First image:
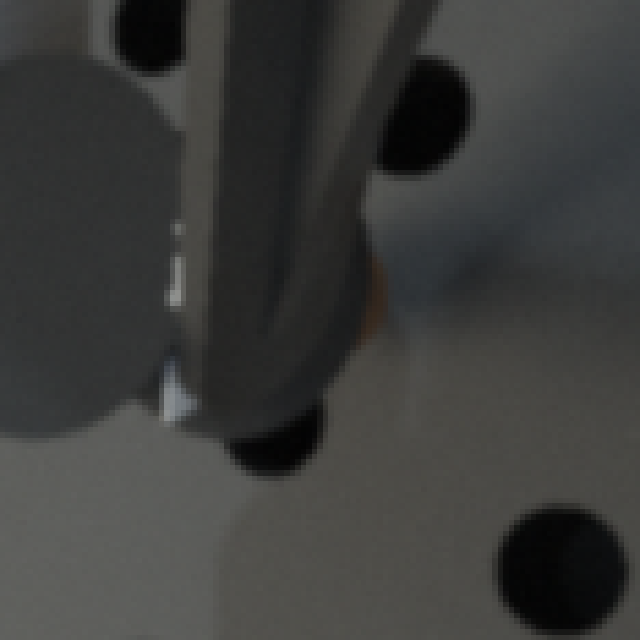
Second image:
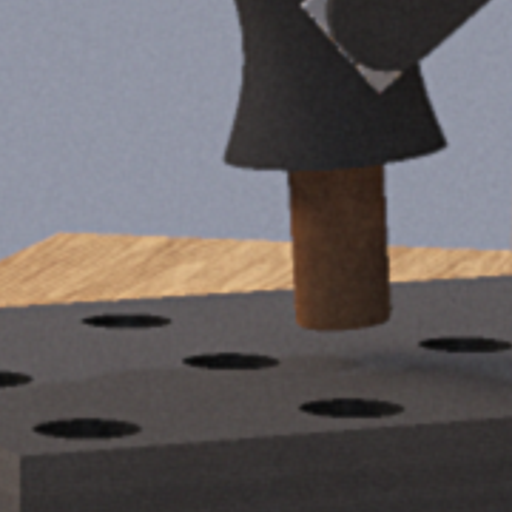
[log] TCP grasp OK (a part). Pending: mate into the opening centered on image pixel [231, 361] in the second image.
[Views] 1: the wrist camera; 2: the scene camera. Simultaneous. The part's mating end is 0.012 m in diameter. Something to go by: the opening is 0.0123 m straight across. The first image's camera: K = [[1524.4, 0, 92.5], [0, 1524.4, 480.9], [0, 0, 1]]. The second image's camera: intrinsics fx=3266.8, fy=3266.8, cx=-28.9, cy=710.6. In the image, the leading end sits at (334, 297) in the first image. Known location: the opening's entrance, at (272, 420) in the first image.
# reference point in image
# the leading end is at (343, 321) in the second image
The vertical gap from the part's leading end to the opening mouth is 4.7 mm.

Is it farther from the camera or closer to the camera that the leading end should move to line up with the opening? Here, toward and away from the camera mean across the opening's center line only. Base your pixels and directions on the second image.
Closer

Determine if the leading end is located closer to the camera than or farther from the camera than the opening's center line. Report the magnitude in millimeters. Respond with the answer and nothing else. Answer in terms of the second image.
Farther, 4 mm

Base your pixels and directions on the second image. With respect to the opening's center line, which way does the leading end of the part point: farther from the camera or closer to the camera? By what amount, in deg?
Farther, 2 degrees

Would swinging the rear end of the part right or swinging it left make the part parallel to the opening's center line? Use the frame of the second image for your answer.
Right
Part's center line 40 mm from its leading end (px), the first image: (101, 258)
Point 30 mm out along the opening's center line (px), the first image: (117, 387)
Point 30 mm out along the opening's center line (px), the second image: (235, 119)
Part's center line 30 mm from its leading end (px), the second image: (331, 80)
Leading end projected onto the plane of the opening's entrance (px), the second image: (342, 358)
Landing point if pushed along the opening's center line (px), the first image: (353, 305)

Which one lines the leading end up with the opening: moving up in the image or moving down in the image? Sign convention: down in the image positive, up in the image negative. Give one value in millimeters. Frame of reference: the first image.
13

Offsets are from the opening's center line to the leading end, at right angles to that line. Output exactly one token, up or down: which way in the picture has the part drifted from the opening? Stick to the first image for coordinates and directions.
up
